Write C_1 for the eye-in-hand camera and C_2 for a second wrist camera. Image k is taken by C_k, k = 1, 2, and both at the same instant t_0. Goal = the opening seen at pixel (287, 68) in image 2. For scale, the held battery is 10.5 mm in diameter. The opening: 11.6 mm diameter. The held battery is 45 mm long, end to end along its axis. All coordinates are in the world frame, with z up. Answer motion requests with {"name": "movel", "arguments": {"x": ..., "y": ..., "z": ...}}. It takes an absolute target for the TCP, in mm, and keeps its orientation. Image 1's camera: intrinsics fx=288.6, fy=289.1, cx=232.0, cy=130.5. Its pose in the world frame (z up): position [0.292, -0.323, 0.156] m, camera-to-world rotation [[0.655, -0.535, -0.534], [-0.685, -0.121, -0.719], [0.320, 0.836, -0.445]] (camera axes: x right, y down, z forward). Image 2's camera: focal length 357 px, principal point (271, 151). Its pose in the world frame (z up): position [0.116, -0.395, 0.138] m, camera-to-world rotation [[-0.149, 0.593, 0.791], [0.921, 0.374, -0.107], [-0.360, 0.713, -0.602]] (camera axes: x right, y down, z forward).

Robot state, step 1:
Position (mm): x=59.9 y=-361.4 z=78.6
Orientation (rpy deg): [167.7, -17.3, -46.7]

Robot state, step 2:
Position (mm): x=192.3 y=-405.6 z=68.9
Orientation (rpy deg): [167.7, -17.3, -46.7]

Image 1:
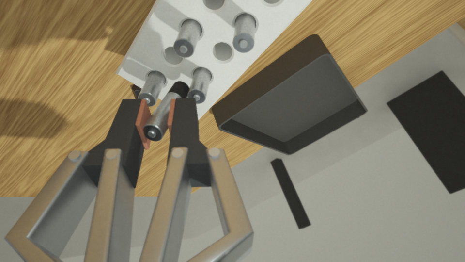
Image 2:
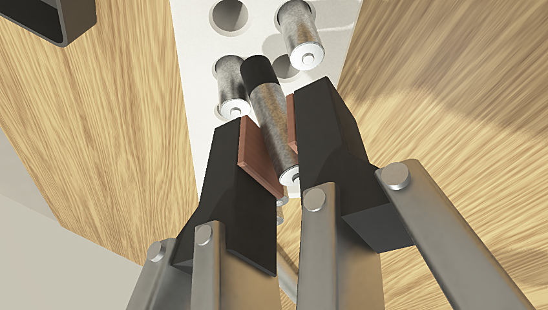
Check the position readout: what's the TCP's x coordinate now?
192.3
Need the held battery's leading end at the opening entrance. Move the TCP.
{"name": "movel", "arguments": {"x": 200.7, "y": -397.8, "z": 53.8}}
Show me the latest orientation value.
[167.7, -17.3, -46.7]
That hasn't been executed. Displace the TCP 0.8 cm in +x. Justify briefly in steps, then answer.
Now at x=192.3 y=-405.6 z=68.9
Move by x=8.0 y=0.0 z=0.0
x: 192.3 + 8.0 = 200.3
y: -405.6 + 0.0 = -405.6
z: 68.9 + 0.0 = 68.9
Answer: {"name": "movel", "arguments": {"x": 200.3, "y": -405.6, "z": 68.9}}
